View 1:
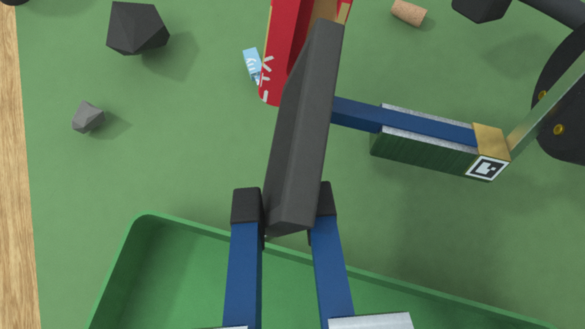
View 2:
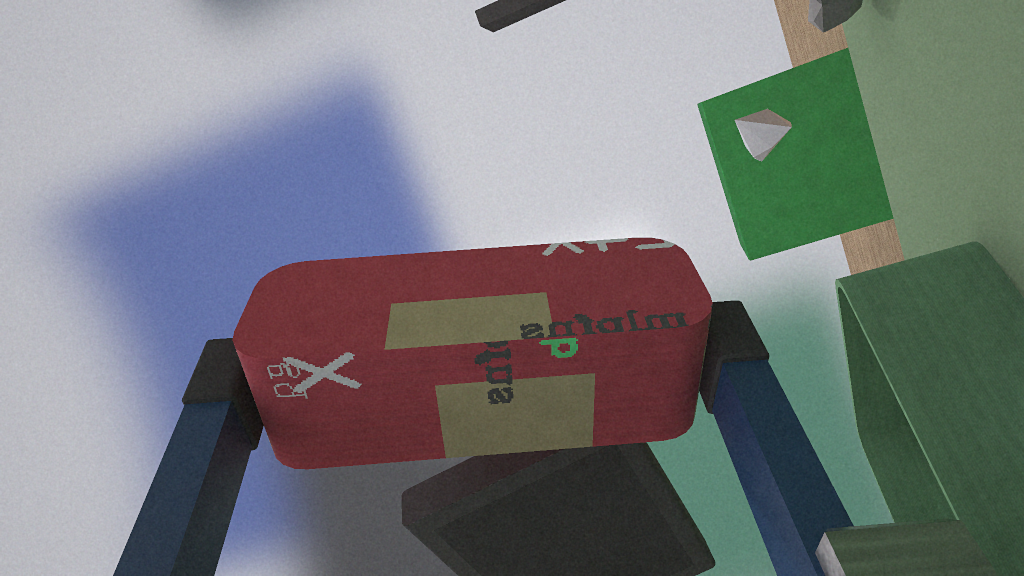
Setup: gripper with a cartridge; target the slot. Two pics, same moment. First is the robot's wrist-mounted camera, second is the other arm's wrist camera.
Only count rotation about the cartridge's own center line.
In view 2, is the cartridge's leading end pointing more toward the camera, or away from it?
toward
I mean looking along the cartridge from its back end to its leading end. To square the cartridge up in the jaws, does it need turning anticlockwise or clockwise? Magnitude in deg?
15° anticlockwise
